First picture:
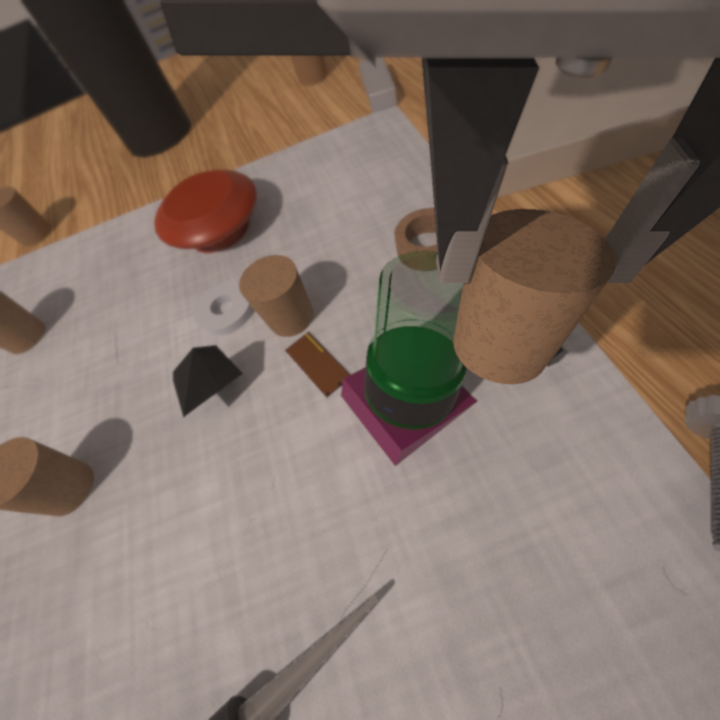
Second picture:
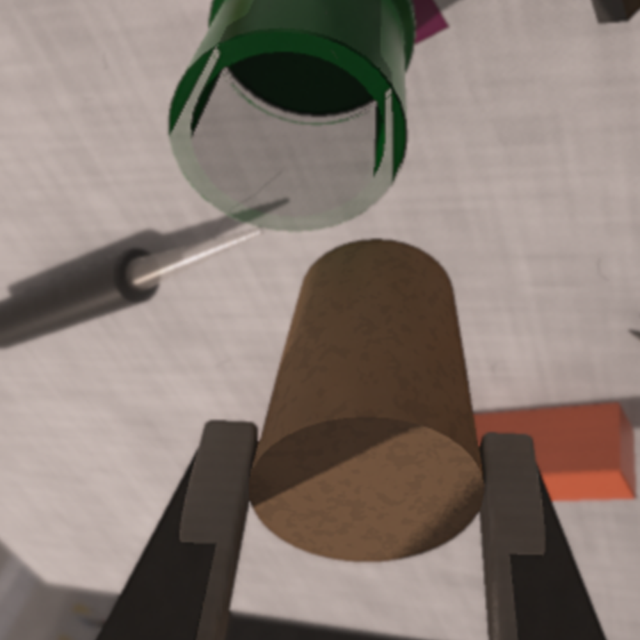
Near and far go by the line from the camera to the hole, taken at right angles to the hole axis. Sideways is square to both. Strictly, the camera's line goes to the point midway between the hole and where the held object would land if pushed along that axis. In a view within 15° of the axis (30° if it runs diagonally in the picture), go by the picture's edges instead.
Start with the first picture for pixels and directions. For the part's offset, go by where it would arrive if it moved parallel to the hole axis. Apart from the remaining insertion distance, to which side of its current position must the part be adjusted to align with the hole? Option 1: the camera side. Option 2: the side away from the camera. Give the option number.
2
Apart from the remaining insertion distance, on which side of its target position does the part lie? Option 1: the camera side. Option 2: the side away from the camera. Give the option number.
1
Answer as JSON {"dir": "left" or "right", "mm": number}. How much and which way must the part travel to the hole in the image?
{"dir": "left", "mm": 24.2}
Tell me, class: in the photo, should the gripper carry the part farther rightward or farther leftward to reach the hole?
It should carry it farther leftward.
